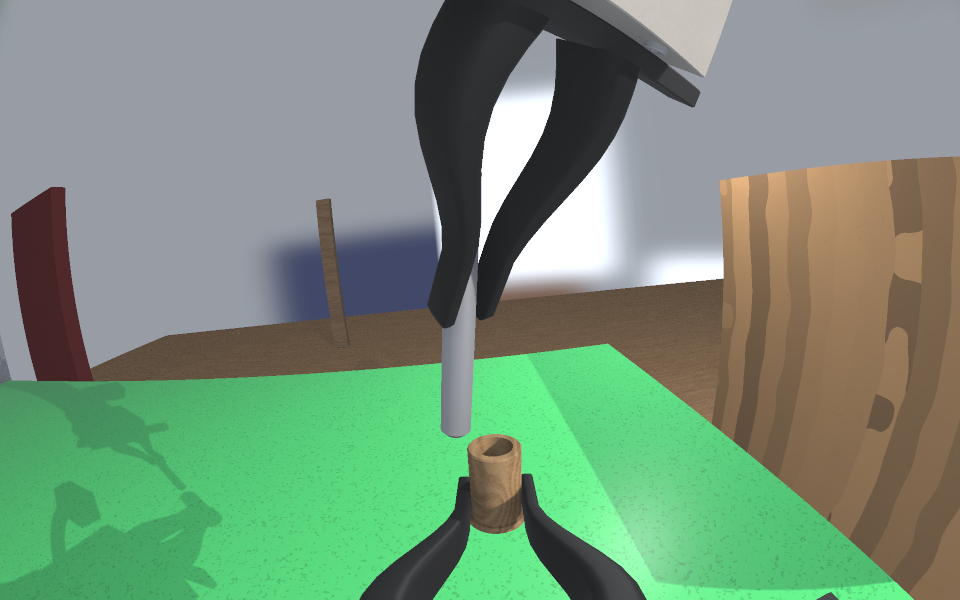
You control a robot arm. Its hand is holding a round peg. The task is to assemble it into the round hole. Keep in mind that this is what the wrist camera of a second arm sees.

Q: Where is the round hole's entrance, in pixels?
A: (494,446)
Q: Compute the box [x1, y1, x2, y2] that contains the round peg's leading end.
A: [445, 428, 465, 438]
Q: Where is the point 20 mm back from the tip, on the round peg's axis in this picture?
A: (457,366)
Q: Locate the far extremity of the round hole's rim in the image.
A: (492,437)
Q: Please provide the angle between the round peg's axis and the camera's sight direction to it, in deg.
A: 60
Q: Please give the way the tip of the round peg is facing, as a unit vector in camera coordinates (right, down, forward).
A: [-0.04, 0.98, 0.20]
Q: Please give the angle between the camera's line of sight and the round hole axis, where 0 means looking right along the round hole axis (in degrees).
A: 59
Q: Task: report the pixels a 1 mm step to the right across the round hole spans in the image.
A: 3.8
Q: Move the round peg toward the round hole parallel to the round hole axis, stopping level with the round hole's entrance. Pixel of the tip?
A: (455,434)
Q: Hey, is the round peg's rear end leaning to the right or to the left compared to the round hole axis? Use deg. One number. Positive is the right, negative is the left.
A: 6
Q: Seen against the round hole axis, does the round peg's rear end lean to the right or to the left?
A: Right
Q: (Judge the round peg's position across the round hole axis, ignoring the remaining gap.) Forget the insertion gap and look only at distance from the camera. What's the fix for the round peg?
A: Move it toward the camera.
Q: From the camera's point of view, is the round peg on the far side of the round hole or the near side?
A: The far side
